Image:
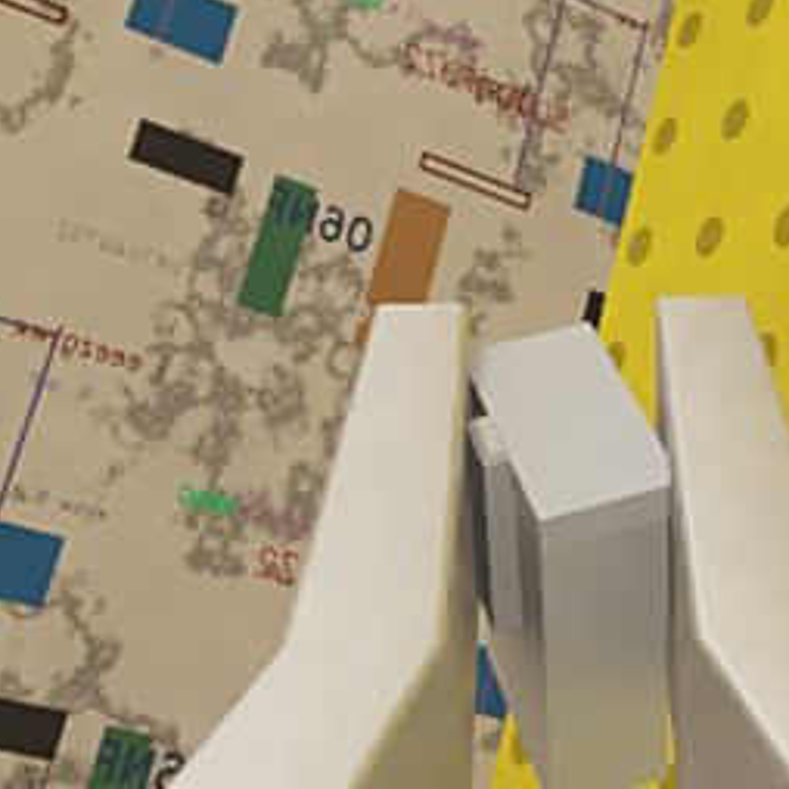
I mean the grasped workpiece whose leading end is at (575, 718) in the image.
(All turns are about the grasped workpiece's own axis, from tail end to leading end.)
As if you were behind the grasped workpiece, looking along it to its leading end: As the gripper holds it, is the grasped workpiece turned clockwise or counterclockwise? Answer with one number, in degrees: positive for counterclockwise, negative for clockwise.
19
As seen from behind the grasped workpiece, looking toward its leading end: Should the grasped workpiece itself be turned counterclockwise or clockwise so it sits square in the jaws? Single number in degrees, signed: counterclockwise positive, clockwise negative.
-19
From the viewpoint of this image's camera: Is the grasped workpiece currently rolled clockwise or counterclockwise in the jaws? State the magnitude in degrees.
Counterclockwise, 19°
